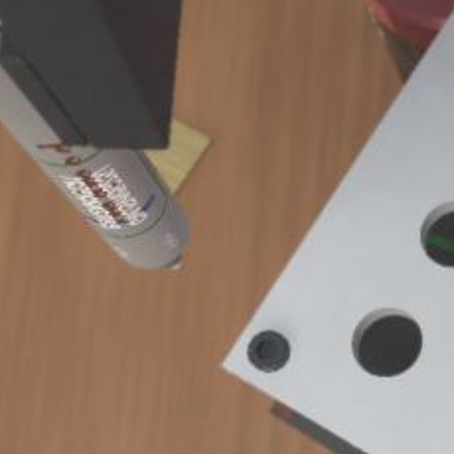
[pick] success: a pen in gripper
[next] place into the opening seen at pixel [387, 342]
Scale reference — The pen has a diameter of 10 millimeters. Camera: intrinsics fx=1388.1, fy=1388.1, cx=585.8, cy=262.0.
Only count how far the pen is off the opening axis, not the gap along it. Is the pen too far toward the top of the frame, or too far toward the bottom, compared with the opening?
Too far toward the top
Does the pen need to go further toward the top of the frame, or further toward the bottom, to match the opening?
Further toward the bottom
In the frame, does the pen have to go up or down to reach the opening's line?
It has to go down in the frame.
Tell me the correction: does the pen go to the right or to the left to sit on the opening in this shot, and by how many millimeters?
To the right, 25.9 millimeters
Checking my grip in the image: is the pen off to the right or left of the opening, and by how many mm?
Left, 25.9 mm
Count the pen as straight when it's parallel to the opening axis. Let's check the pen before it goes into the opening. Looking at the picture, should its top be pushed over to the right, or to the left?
Left
